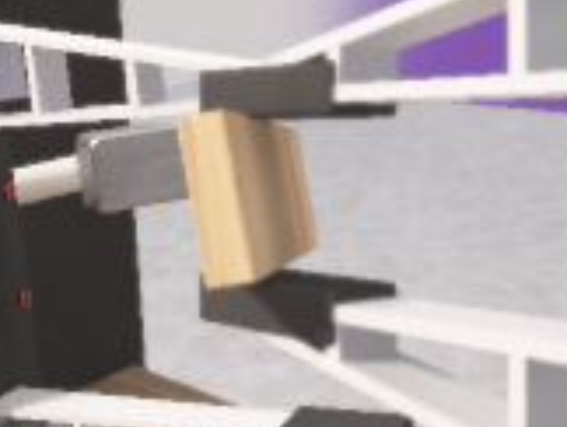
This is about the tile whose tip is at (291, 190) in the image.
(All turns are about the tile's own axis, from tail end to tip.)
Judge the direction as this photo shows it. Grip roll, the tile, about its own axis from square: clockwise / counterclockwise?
counterclockwise
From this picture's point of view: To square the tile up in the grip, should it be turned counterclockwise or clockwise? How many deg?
clockwise, 11 deg
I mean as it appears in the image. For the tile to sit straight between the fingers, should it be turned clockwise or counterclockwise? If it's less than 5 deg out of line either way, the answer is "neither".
clockwise
